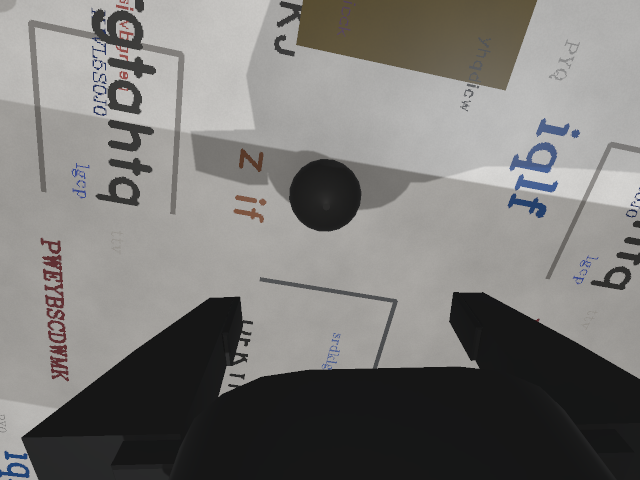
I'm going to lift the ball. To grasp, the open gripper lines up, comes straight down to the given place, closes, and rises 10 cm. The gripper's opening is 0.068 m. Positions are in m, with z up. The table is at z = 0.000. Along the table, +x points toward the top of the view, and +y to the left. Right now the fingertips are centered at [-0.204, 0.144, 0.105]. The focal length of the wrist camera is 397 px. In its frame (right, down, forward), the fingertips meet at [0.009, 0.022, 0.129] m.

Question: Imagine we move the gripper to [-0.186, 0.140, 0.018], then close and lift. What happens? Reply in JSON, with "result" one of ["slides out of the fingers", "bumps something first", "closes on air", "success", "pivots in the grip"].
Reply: {"result": "success"}
